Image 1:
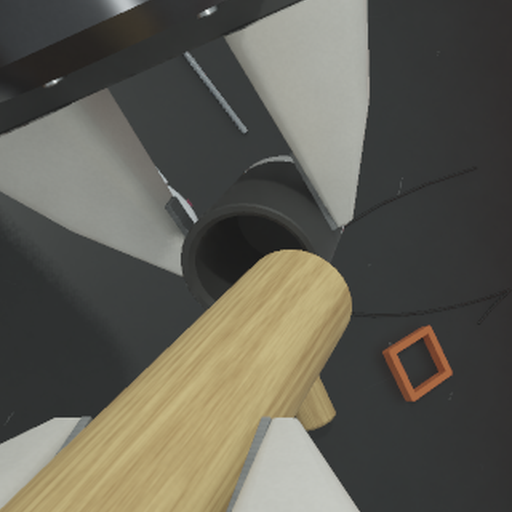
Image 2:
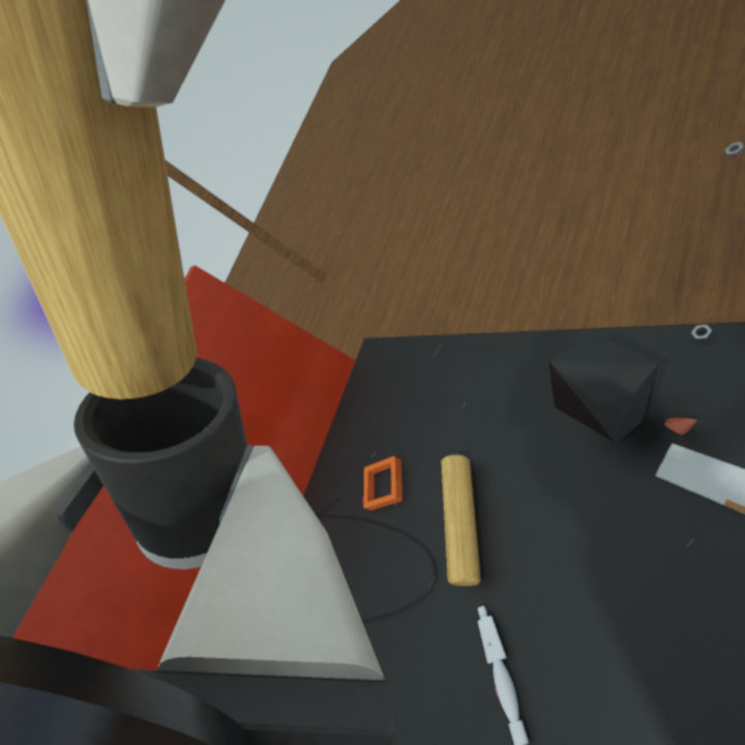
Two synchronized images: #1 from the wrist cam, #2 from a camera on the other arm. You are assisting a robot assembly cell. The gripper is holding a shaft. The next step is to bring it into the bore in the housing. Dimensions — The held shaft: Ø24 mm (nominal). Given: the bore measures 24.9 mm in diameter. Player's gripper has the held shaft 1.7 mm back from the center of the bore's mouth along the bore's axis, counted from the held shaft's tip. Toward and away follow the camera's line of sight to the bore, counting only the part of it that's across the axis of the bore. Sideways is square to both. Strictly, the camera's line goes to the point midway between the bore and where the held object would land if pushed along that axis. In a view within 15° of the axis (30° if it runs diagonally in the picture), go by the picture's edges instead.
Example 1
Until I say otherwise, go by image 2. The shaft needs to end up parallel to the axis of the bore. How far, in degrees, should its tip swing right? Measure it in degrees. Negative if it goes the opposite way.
3
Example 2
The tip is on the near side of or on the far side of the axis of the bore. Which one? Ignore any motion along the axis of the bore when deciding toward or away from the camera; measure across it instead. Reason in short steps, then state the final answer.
Image 2: tip at (138,363), bore at (158,401)
Image 1: tip at (301,297), bore at (251,270)
Let g be the gap along the axis, d the offset away from image 2's camera, and s the offset to the right in image 2
s ≈ -1.0 mm
In image 2 it looks 9.1 mm out along the axis: 0.76 g + 0.65 d = 9.1
In image 1 it looks 12.0 mm across the axis (right is positive): 1.0 d + 0.03 s = 12.0
Solving: g = 1.7 mm, d = 12.0 mm
So: Far side
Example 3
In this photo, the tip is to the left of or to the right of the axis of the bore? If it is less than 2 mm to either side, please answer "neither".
neither
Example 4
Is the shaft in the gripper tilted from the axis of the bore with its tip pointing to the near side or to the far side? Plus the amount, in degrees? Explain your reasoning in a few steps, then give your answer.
If it were straight, the shaft would be seen about 54° from end-on
It's seen about 47° from end-on
Its back end leans 54 - 47 = 7° to the near side, so its tip points to the far side
So: 7 degrees to the far side
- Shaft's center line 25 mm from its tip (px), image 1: (258,351)
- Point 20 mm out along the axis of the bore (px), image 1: (225,311)
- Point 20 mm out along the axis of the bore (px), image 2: (127,318)
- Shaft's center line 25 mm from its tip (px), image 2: (108,262)
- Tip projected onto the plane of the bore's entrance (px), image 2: (140,369)
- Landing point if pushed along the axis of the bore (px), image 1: (302,293)
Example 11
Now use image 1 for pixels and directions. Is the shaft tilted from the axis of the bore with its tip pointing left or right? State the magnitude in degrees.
7 degrees right
